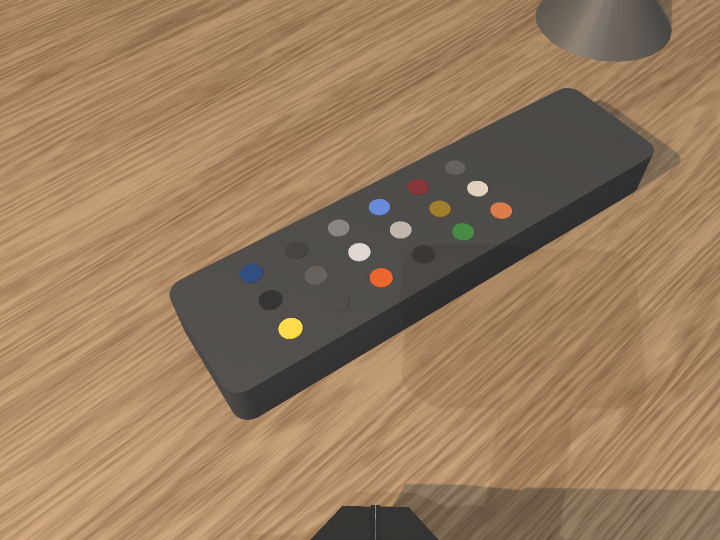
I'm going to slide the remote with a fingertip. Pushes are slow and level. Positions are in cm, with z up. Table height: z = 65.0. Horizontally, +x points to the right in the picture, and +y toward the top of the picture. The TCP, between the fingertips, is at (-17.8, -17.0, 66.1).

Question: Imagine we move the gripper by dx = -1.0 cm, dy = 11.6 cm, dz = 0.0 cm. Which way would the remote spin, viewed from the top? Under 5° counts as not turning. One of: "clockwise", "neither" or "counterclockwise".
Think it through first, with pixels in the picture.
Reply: The push goes from (375, 528) to (341, 189).
In the picture, it goes mostly up.
The center of mass is at (428, 231). Projected to the push's height, it's at (429, 227).
The push's line passes left of the center of mass.
Pushing up, left of the center of mass, turns it clockwise.
Answer: clockwise
